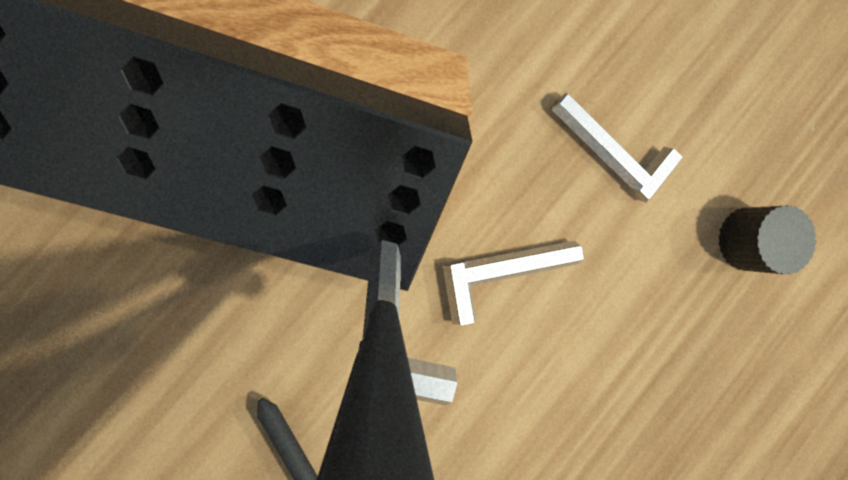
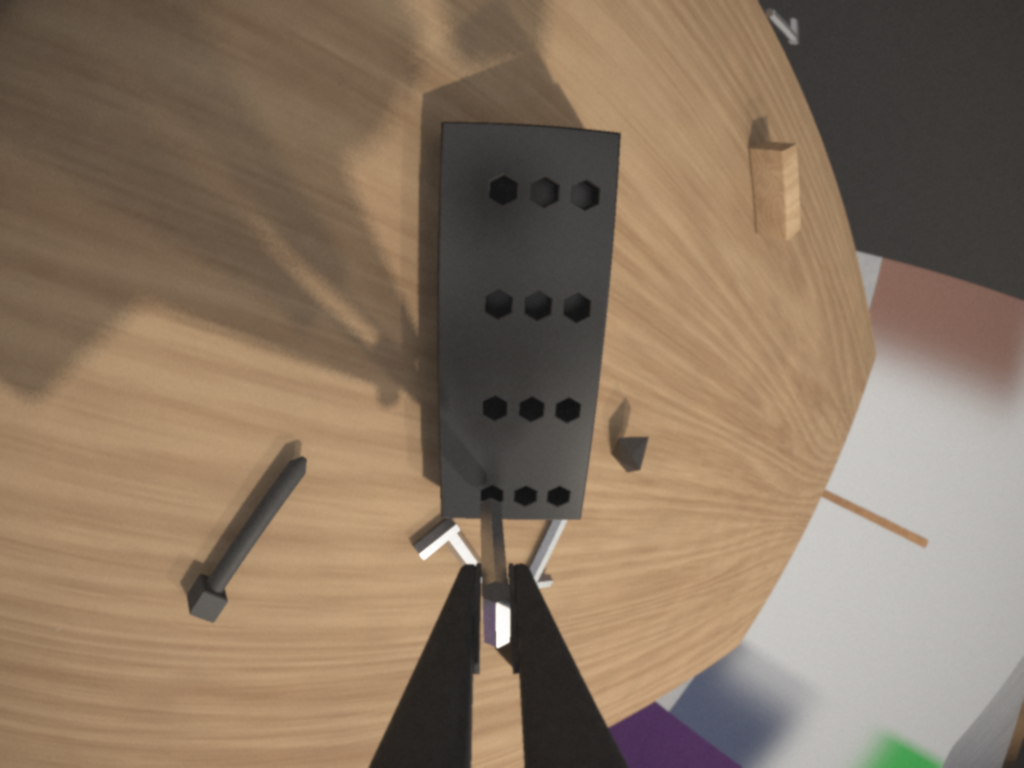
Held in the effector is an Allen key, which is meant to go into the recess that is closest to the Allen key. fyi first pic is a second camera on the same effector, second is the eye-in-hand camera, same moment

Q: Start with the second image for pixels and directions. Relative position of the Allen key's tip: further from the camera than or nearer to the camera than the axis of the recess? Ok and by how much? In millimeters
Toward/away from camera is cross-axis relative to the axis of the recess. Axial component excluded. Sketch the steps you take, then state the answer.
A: The second image: tip at [490, 506], recess at [491, 495]
The first image: tip at [385, 251], recess at [390, 235]
Let g be the gap along the axis, d the offset away from the second image's camera, and s the offset to the right in the second image
s ≈ -0.4 mm
In the second image it looks 3.5 mm out along the axis: 0.57 g + 0.82 d = 3.5
In the first image it looks -0.9 mm across the axis (right is positive): 0.97 d + 0.23 s = -0.9
Solving: g = 7.3 mm, d = -0.8 mm
Final answer: Nearer, 0.8 mm
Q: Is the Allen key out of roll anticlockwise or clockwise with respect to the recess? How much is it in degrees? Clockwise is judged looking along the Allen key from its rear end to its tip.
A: Anticlockwise, 2 deg
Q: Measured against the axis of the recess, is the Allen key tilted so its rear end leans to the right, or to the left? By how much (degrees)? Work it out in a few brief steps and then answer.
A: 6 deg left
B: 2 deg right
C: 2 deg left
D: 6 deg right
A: Tip at [490, 506]
30 mm back along its center line: [494, 571]
If it were straight, that would be at [490, 571]
The difference has a component of 3.8 px to the right
At about 3.73 px/mm, that's 3.8 / 3.73 = 1.0 mm
Its rear end leans asin(1.0 / 30) = 2° that way, so its tip points to the left
Final answer: B
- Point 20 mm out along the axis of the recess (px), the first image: [387, 282]
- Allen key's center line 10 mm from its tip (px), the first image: [384, 275]
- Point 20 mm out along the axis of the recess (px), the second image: [491, 533]
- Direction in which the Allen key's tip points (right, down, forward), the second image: [-0.07, -0.37, 0.93]
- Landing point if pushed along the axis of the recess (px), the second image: [490, 493]
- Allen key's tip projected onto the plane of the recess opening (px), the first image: [387, 235]
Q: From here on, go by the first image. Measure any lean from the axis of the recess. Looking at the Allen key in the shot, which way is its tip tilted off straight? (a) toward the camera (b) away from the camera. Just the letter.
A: b
